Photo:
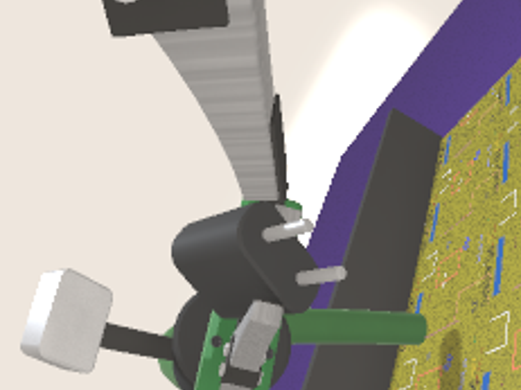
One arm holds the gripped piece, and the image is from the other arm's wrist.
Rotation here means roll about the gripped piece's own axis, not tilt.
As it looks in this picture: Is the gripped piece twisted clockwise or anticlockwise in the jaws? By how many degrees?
23° clockwise
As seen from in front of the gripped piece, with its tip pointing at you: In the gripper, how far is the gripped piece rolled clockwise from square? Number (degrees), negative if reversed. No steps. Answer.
23
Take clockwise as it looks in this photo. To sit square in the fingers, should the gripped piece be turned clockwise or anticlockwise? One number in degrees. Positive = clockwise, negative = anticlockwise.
-23
